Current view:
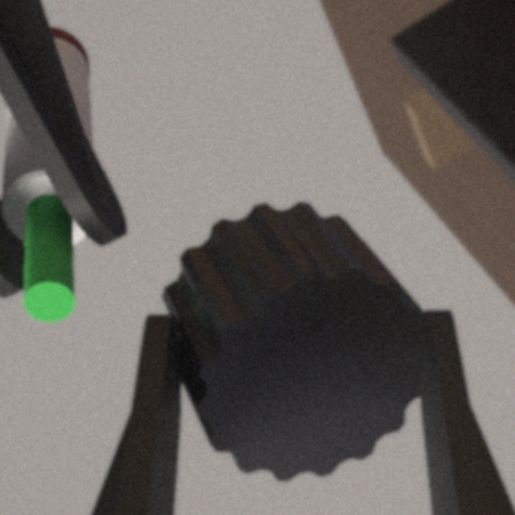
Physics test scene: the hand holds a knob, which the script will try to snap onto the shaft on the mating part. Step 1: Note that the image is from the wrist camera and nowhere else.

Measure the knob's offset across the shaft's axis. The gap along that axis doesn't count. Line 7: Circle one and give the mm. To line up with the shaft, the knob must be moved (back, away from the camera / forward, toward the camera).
Forward, toward the camera, 2.6 mm

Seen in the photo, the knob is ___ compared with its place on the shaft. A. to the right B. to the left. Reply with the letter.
A

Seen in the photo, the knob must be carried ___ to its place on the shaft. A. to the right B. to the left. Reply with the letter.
B

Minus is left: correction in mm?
-31.7 mm

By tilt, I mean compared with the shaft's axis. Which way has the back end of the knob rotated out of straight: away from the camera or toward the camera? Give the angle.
Toward the camera, 6°

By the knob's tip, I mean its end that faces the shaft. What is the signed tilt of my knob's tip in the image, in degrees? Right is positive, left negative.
-10°
